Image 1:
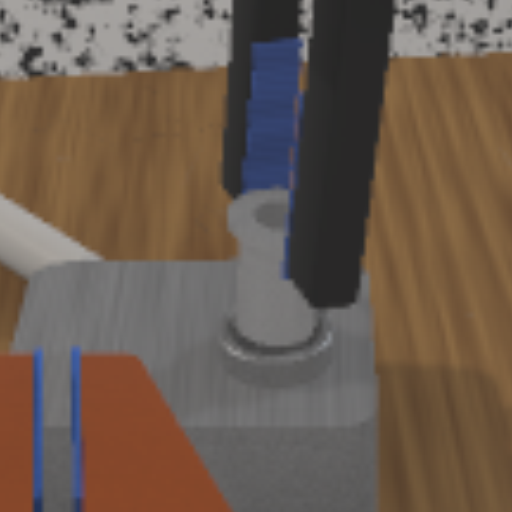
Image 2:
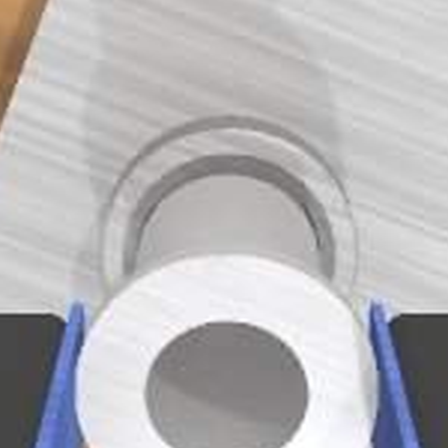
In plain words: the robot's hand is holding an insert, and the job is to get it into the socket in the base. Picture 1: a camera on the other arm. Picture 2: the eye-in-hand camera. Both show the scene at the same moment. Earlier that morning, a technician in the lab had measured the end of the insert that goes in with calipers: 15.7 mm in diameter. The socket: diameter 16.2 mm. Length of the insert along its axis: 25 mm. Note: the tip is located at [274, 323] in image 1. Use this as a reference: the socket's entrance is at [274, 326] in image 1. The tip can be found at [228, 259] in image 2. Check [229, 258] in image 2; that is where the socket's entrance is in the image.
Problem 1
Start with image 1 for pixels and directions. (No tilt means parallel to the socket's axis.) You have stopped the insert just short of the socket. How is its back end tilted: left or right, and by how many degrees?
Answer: Right, 5°
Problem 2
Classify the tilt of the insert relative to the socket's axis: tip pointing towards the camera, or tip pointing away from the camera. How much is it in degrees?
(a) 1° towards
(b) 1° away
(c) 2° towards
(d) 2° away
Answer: c
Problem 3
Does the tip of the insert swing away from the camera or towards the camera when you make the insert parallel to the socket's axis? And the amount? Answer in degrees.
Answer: Away, 2°
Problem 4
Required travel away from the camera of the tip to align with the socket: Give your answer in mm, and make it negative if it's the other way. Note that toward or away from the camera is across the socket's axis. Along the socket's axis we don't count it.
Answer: 0.1
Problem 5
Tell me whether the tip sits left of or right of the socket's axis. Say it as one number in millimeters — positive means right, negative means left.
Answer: -0.1
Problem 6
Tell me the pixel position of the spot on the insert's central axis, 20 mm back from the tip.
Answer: [281, 237]
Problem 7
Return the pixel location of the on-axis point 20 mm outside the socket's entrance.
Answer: [271, 242]
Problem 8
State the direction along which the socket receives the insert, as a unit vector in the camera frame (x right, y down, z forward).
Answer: [0.09, 0.85, 0.52]
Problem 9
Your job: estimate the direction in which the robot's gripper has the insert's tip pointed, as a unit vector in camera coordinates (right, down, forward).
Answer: [0.00, 0.86, 0.51]
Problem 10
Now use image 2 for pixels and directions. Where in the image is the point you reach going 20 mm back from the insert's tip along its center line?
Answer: [227, 364]
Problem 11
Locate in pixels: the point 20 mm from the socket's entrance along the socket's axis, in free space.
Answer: [229, 335]
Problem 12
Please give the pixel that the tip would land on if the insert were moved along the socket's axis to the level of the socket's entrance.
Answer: [228, 256]
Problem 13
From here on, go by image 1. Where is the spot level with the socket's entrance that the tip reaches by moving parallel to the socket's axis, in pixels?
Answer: [274, 327]
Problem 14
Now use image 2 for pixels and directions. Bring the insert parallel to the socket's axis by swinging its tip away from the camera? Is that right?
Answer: Yes
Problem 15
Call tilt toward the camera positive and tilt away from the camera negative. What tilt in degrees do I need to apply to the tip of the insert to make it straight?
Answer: -6°
